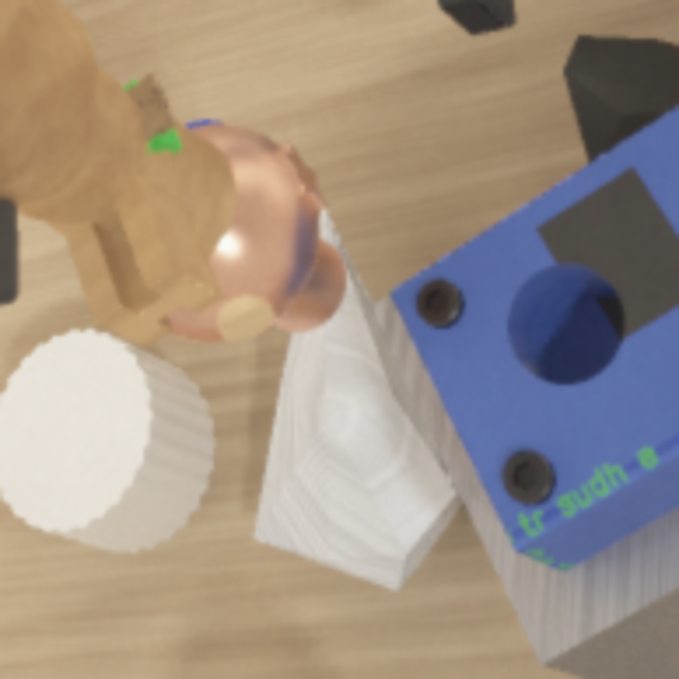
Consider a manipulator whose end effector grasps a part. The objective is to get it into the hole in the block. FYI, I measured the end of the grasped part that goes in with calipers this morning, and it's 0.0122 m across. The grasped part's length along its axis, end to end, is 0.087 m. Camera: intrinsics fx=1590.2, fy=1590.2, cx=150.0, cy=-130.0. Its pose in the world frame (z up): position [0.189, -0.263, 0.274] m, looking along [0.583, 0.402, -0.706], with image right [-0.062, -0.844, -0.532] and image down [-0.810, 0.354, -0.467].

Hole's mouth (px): (565, 323)
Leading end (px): (305, 285)
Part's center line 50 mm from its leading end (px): (87, 156)
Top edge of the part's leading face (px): (303, 241)
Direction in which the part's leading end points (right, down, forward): [0.53, 0.46, 0.71]
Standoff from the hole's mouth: 0.2 mm
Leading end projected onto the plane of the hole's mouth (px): (306, 286)
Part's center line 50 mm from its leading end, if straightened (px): (86, 151)
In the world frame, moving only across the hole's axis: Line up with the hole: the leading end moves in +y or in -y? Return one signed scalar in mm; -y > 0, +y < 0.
32.0
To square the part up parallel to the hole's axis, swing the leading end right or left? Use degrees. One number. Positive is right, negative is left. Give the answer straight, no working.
0
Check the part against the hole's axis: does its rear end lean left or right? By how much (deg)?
0 degrees
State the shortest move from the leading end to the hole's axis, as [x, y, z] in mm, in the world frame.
[-12.8, -32.0, 0.0]
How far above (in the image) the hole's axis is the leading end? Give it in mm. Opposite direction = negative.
10.4
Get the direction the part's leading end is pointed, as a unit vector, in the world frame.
[0.01, 0.00, -1.00]
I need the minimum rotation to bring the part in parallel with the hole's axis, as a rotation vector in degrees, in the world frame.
[0, 1, 0]
